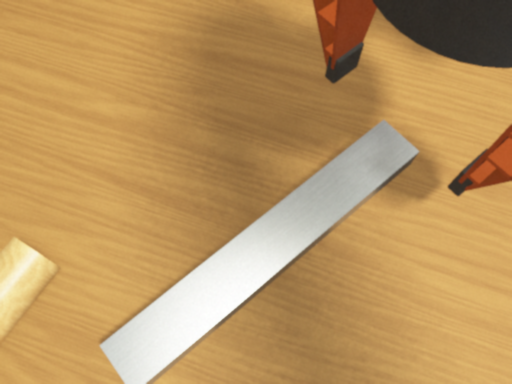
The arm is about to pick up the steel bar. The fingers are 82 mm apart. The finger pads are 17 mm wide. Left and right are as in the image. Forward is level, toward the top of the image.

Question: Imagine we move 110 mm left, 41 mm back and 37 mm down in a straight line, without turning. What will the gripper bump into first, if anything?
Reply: The steel bar
